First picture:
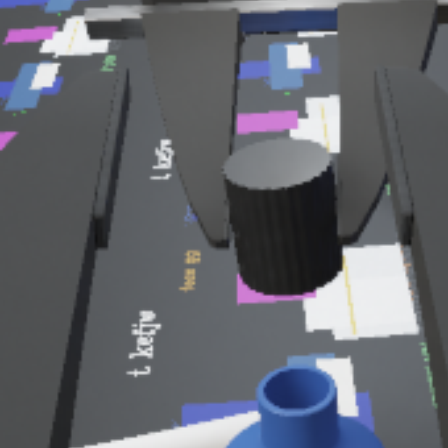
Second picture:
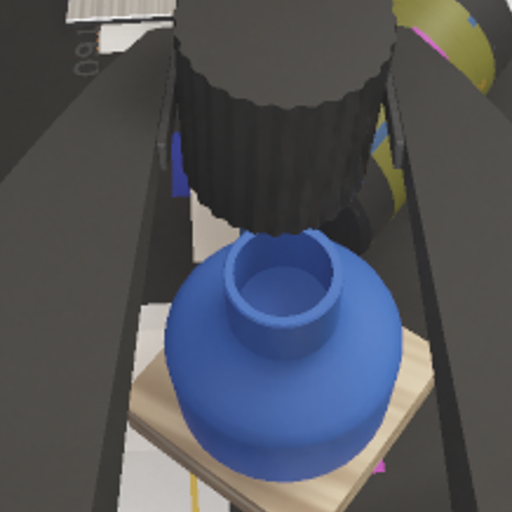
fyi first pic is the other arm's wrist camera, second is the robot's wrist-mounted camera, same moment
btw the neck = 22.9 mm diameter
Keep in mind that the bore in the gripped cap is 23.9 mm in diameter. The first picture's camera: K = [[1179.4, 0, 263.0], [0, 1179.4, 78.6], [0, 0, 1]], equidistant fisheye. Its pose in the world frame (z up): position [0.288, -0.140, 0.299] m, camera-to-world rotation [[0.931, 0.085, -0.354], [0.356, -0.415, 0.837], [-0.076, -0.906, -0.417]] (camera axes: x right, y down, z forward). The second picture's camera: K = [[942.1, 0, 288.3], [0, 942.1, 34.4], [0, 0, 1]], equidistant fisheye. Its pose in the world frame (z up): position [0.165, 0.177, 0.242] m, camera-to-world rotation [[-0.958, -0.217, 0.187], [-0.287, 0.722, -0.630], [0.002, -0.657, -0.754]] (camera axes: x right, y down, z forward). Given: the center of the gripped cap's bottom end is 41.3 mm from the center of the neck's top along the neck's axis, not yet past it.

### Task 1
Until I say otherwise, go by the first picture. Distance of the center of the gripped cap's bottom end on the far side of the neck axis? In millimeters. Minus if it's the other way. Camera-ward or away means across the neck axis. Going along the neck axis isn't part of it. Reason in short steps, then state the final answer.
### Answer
The first picture: bottom at [291, 267], neck at [296, 388]
The second picture: bottom at [274, 154], neck at [283, 271]
Let g be the gap along the axis, d the offset away from the first picture's camera, and s the offset to the right in the first picture
s ≈ 1.2 mm
In the first picture it looks 32.4 mm out along the axis: 0.77 g + 0.64 d = 32.4
In the second picture it looks 17.6 mm out along the axis: 0.45 g - 0.89 d - 0.08 s = 17.6
Solving: g = 41.3 mm, d = 1.0 mm
So: 1.0
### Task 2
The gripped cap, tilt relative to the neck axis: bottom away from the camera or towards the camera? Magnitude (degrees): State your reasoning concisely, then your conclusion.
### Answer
Bottom at [291, 267]
30 mm back along its center line: [278, 168]
If it were straight, that would be at [284, 169]
The difference has a component of 1.6 px away from the camera
At about 1.91 px/mm, that's 1.6 / 1.91 = 0.8 mm
Its rear end leans asin(0.8 / 30) = 2° that way, so its bottom points towards the camera
So: 2 deg towards
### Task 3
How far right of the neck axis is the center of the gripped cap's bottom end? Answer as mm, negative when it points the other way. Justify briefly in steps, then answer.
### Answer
Bottom at [291, 267], neck at [296, 388]
Gap along the axis ≈ 41.3 mm
Pushed straight on, it lands at [300, 386]
Its miss has a component of 4.3 px right
Scale that way ≈ 3.52 px/mm
Offset = 4.3 / 3.52 = 1.2 mm
So: 1.2
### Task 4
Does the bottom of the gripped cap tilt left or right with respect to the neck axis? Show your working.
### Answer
Bottom at [291, 267]
30 mm back along its center line: [278, 168]
If it were straight, that would be at [284, 169]
The difference has a component of 6.0 px left
At about 3.94 px/mm, that's 6.0 / 3.94 = 1.5 mm
Its rear end leans asin(1.5 / 30) = 3° that way, so its bottom points right
So: right
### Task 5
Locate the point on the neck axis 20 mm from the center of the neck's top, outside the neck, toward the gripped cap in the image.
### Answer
[292, 333]
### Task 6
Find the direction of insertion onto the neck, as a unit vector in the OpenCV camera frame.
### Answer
[0.08, 0.91, 0.42]
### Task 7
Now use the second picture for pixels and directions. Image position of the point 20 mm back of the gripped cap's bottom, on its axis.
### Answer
[281, 73]
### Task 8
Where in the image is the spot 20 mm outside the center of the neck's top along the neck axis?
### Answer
[282, 218]
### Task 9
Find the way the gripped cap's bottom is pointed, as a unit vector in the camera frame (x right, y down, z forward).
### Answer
[-0.05, 0.64, 0.77]
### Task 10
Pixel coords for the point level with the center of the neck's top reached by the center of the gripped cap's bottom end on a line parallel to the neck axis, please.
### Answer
[277, 276]
